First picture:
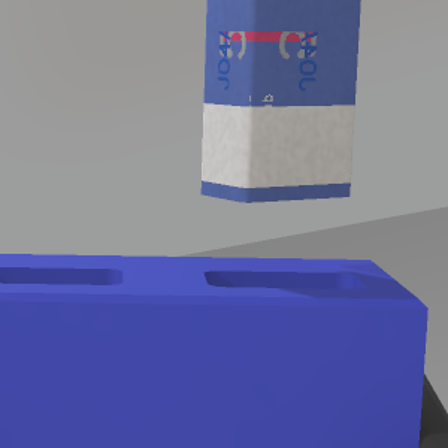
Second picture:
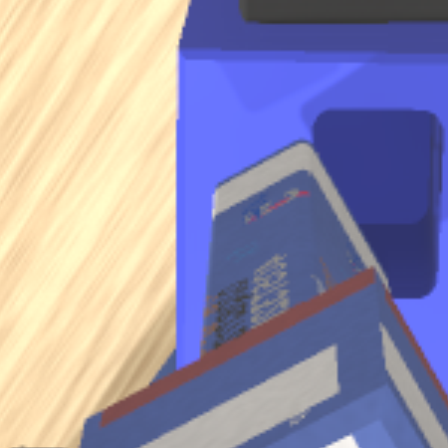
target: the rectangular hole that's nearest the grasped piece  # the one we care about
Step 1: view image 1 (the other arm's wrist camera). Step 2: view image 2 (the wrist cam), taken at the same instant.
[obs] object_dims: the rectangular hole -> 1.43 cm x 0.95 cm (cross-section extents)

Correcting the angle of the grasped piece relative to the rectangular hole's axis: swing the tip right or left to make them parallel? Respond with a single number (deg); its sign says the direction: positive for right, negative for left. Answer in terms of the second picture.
1
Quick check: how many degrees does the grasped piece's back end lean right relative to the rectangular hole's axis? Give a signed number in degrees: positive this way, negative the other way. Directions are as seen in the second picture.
1
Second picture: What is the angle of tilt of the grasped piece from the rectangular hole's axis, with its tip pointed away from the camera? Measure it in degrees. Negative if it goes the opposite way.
0
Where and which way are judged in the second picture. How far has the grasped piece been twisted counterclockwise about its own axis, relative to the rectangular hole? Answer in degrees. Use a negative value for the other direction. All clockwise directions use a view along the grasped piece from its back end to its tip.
30
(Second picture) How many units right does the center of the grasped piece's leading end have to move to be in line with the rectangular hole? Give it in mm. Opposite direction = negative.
5
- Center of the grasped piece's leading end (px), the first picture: (275, 195)
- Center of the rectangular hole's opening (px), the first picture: (283, 279)
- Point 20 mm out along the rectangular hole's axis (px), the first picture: (293, 56)
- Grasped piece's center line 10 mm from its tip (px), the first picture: (280, 87)
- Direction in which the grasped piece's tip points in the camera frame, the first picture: [-0.01, 0.97, 0.23]
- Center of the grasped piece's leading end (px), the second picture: (301, 236)
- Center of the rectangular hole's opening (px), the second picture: (375, 204)
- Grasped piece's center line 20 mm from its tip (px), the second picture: (303, 322)
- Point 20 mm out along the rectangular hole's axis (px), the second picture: (380, 284)
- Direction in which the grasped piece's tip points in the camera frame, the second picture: [0.01, -0.34, 0.94]
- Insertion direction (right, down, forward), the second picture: [0.03, -0.34, 0.94]
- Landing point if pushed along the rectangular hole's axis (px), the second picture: (302, 209)
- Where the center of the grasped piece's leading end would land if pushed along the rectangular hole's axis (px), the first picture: (272, 270)
